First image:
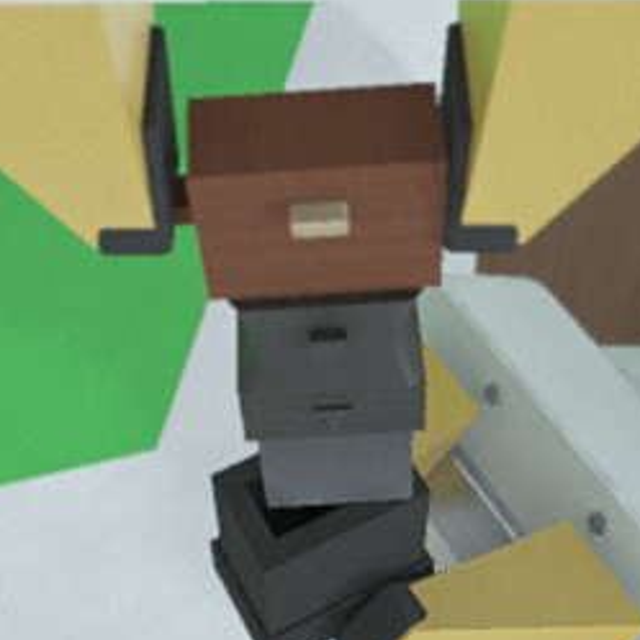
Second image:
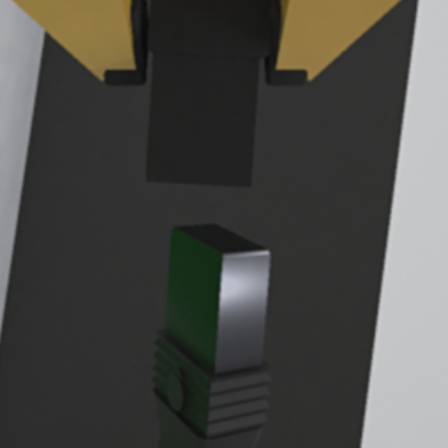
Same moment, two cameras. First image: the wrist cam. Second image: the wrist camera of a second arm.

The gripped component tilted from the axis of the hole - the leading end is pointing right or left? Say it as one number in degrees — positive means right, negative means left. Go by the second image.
0.3
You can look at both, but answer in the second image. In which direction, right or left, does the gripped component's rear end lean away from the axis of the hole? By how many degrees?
Left, 0.3 deg
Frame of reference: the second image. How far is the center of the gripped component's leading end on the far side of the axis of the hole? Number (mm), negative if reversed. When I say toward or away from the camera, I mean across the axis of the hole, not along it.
1
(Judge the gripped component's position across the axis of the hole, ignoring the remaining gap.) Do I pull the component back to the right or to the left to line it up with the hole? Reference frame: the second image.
left
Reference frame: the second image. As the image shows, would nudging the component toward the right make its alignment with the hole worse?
Yes
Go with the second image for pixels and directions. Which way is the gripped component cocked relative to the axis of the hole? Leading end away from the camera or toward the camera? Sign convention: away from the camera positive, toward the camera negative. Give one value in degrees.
-2.2
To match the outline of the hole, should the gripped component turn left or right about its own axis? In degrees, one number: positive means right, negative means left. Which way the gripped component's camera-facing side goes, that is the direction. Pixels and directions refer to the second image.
-25.6
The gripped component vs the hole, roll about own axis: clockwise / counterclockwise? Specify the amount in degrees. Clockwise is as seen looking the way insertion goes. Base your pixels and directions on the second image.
Clockwise, 25.6 deg
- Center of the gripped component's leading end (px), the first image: (338,471)
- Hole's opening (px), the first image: (319,482)
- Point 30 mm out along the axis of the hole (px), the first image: (317,384)
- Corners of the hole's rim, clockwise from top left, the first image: (244,483), (361,428), (395,481), (275,539)
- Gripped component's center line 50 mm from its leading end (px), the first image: (324,284)
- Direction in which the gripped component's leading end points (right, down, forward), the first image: [0.06, 0.63, 0.78]
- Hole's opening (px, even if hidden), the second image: (193,172)
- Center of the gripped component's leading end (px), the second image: (218,237)
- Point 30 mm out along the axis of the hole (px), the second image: (184,313)
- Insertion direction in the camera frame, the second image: [0.07, -1.00, -0.01]
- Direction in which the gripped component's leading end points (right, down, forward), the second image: [0.07, -1.00, -0.05]
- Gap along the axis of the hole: 13 mm
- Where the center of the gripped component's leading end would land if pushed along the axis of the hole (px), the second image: (223,174)
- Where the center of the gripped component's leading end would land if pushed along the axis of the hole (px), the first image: (338,512)
